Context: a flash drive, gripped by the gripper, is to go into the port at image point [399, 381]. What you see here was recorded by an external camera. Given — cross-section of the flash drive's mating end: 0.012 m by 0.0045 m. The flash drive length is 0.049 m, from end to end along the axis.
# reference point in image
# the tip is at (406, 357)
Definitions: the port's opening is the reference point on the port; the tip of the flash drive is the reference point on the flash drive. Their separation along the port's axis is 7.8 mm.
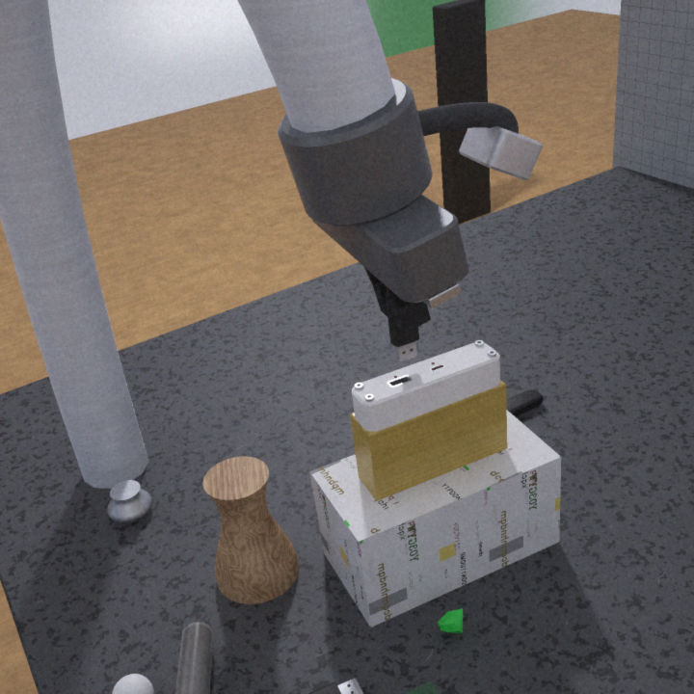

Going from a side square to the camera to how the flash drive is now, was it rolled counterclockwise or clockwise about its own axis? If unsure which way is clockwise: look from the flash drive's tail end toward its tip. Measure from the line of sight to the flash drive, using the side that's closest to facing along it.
counterclockwise
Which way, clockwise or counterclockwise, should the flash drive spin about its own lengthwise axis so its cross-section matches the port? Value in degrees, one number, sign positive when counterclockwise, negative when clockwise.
0
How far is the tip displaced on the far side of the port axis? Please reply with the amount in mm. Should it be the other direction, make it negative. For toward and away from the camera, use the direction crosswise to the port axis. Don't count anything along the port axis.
13.2
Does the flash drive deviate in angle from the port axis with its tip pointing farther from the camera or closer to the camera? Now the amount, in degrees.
closer, 2°
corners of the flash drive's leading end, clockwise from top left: (396, 359), (413, 353), (417, 356), (400, 362)
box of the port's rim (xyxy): [388, 375, 411, 386]
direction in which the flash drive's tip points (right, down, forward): [0.13, 0.87, 0.48]
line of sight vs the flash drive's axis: 60°
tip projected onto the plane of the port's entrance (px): (407, 368)
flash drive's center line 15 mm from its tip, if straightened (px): (405, 336)
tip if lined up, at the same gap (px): (398, 370)
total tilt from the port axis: 2°
